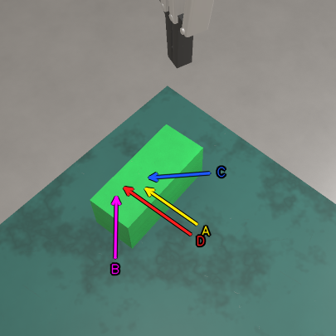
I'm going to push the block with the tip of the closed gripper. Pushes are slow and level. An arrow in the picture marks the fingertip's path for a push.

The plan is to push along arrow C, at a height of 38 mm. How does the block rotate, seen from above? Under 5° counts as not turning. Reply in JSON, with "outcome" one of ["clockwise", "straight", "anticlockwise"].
{"outcome": "anticlockwise"}
